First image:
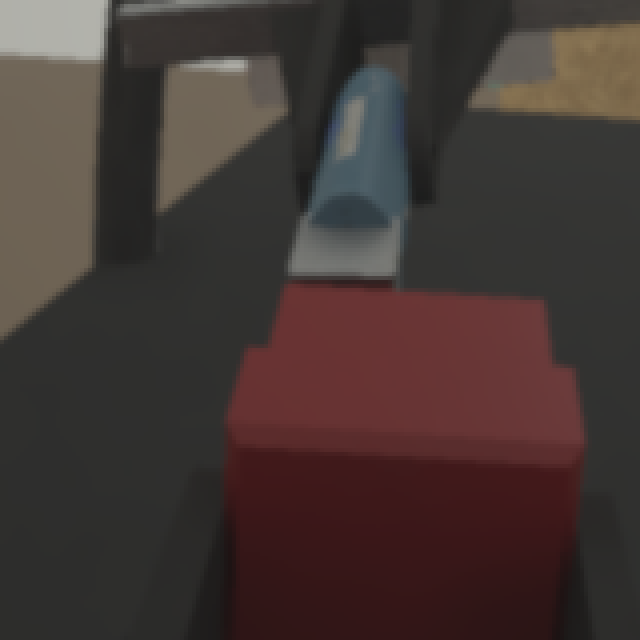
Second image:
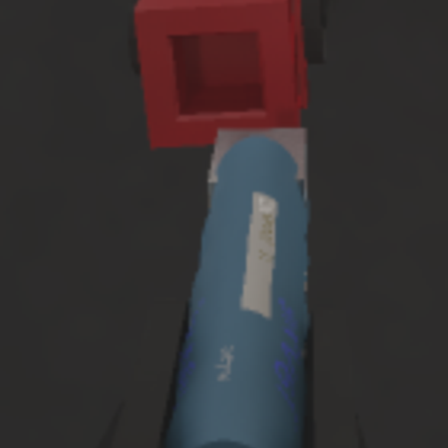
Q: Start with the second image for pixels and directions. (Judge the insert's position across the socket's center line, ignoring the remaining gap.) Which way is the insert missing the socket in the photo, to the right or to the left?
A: It's missing it to the right.
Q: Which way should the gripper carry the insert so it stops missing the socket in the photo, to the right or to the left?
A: It should carry it to the left.
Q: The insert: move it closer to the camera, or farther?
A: Closer
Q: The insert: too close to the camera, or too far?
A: Too far
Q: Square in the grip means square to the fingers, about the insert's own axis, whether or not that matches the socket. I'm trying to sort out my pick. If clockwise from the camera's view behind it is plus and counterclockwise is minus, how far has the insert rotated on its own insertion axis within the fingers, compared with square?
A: -7°
